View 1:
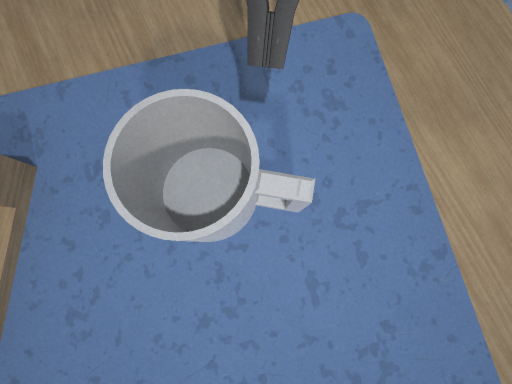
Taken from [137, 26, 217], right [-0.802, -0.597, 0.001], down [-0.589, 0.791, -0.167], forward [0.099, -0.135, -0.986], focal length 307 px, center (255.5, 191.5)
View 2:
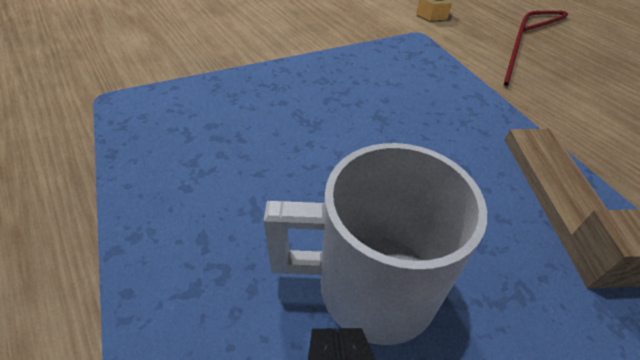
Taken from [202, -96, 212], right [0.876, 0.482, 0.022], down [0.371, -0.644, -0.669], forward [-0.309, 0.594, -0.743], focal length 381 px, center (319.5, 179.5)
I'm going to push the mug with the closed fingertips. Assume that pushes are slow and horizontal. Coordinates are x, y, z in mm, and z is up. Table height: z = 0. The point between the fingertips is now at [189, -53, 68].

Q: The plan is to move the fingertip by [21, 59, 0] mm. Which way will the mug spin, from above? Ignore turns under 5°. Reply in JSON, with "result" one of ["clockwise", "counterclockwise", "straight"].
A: {"result": "counterclockwise"}
